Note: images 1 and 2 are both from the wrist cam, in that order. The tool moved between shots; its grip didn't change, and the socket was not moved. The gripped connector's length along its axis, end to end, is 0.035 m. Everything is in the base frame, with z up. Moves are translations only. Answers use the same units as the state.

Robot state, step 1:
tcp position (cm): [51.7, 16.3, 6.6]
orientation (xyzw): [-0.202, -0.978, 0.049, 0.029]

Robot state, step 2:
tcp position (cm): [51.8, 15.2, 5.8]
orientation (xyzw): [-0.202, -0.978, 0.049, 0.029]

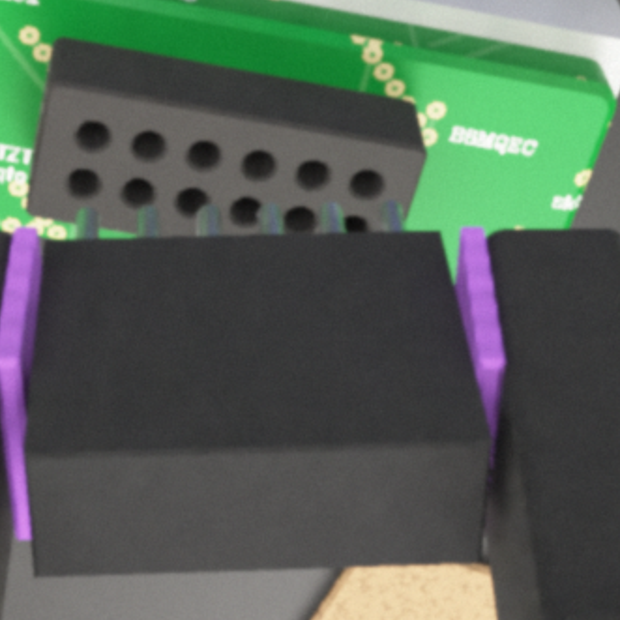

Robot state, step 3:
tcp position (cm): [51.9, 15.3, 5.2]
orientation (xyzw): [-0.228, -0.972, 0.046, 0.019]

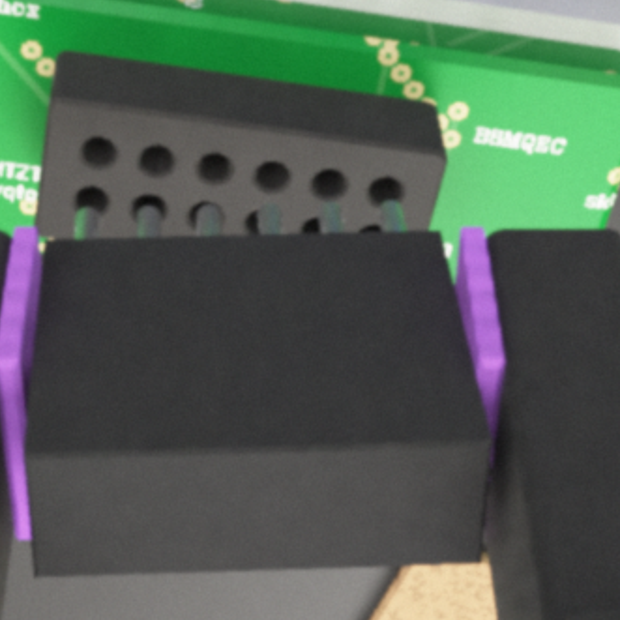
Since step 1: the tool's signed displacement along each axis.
[0.2, -1.0, -1.4]
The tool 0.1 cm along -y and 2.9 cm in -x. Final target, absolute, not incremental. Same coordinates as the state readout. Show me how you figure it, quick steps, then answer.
Now at [51.9, 15.3, 5.2]
Move by [-2.9, -0.1, 0.0]
x: 51.9 - 2.9 = 49.0
y: 15.3 - 0.1 = 15.2
z: 5.2 + 0.0 = 5.2
Answer: [49.0, 15.2, 5.2]
